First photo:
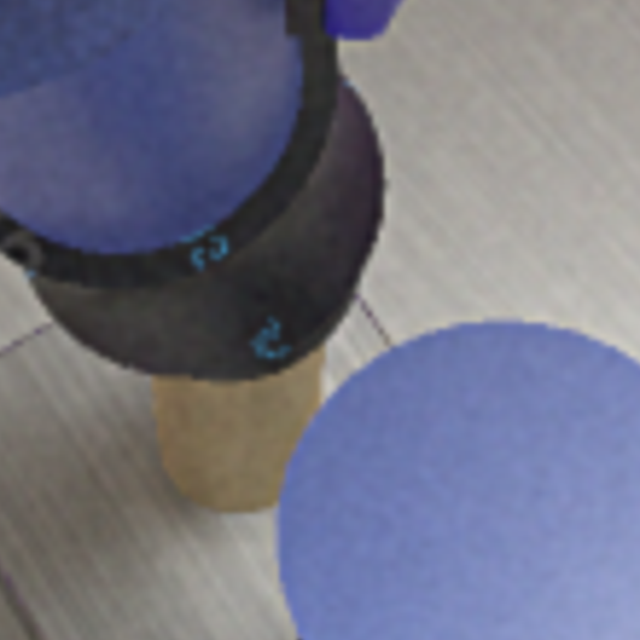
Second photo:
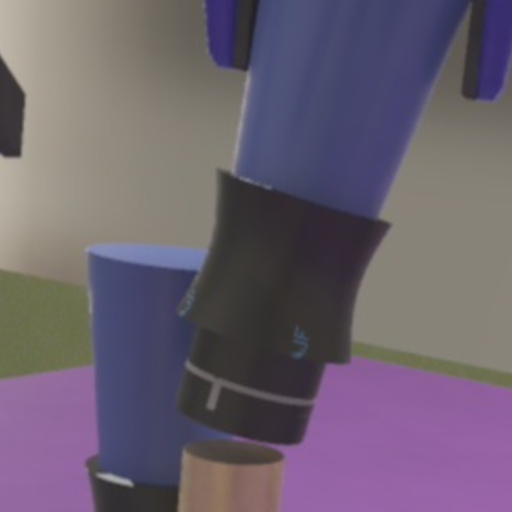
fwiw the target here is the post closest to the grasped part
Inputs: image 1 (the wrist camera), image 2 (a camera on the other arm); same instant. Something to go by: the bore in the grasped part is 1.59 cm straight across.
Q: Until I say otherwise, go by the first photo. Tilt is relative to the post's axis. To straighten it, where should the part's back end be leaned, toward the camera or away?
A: It should be leaned away from the camera.
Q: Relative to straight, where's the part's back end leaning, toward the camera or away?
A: It's leaning toward the camera.
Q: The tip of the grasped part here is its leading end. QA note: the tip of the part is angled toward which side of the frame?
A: Right
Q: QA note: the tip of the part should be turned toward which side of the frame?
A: Left
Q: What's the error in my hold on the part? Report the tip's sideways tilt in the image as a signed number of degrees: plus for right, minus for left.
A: 10°
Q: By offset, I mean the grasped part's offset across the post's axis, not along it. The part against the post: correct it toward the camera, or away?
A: away
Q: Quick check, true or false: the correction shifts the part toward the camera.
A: False
